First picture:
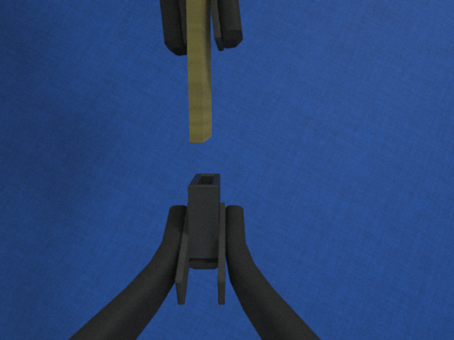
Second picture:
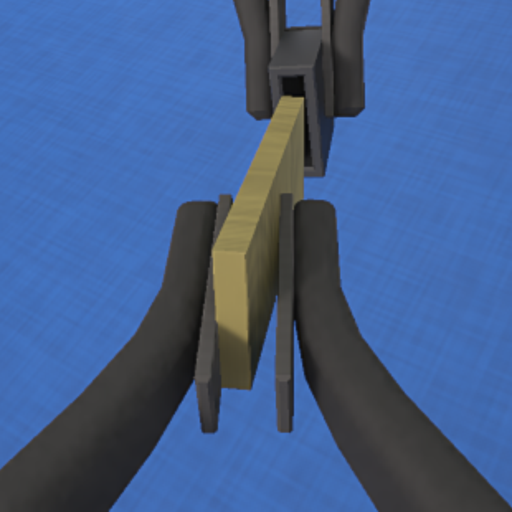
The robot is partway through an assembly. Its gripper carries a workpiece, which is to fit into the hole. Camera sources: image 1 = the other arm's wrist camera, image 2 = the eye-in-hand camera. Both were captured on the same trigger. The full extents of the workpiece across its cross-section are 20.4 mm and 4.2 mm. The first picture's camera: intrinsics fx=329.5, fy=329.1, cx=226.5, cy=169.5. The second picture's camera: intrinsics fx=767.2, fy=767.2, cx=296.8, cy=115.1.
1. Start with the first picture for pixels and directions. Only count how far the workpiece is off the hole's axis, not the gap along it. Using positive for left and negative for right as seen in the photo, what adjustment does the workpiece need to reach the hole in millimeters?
-1 mm
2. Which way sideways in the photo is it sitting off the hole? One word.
left
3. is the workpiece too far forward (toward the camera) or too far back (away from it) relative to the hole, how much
too far forward, 1 mm
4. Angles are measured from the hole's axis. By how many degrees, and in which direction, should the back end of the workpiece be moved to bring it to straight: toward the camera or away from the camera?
3.8°, away from the camera
